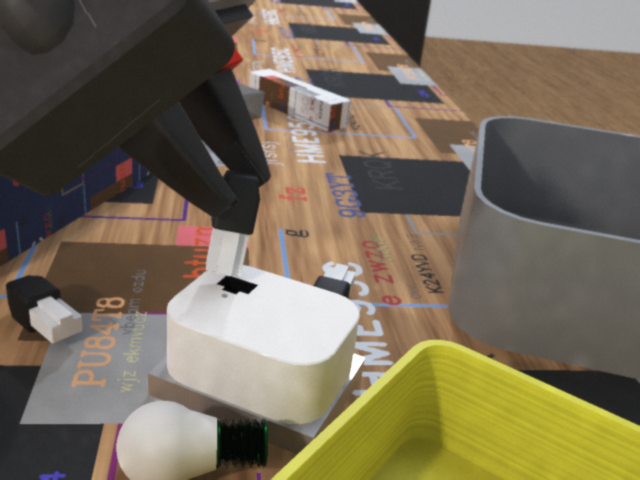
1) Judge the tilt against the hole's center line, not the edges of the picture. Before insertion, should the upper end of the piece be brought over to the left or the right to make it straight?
left

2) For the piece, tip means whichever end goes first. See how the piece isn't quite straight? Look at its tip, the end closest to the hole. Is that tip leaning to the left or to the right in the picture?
Left

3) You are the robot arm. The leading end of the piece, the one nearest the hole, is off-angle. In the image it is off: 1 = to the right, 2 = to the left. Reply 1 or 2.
2

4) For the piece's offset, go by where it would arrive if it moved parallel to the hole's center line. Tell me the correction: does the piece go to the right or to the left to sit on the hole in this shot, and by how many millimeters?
To the right, 5.1 millimeters

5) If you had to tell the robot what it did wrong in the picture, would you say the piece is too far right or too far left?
I'd say it's too far left.

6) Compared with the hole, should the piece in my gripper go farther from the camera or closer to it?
It should go closer to the camera.

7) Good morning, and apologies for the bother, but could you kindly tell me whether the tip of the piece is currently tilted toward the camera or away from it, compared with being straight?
Toward

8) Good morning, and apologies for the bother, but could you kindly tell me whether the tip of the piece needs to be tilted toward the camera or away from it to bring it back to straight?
Away

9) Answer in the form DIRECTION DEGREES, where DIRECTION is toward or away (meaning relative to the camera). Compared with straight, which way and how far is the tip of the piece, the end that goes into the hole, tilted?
toward 16
